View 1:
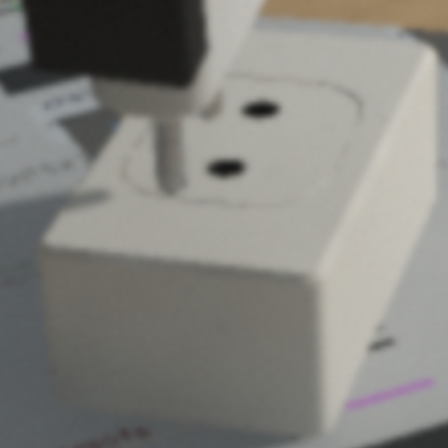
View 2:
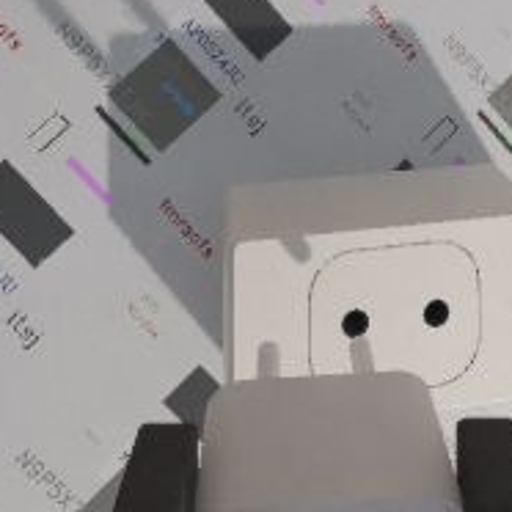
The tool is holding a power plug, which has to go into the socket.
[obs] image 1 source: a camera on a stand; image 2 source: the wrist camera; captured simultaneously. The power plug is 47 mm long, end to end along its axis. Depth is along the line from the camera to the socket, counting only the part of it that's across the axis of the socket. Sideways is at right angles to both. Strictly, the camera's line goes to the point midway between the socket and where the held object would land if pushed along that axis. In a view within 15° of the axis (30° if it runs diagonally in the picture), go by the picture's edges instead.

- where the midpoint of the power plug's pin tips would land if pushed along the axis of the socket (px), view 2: (307,321)
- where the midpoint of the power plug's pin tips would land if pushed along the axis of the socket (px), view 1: (194,202)
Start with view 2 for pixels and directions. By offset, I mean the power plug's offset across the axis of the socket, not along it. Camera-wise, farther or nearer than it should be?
Nearer
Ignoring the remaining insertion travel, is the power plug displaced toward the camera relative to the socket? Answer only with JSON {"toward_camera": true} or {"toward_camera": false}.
{"toward_camera": true}
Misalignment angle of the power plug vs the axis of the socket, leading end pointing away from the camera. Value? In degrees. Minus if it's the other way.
0
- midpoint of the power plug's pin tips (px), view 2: (314,346)
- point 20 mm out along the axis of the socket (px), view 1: (237,19)
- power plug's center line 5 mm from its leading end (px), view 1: (189,121)
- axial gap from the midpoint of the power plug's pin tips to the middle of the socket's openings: 8.8 mm
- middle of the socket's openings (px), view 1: (243,138)
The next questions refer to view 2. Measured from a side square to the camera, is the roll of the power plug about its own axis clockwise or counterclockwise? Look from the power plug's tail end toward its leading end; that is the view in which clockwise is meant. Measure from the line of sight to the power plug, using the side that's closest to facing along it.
clockwise
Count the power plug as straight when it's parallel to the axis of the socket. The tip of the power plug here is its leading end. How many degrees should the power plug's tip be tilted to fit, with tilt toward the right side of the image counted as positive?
-7°
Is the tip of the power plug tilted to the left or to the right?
The tip is tilted to the right.
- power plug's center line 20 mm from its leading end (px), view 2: (320,423)
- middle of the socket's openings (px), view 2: (396,318)
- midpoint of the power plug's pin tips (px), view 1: (190,149)
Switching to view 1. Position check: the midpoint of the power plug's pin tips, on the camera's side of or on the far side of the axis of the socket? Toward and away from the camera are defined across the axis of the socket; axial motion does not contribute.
camera's side
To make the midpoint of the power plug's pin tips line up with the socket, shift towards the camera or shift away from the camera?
away
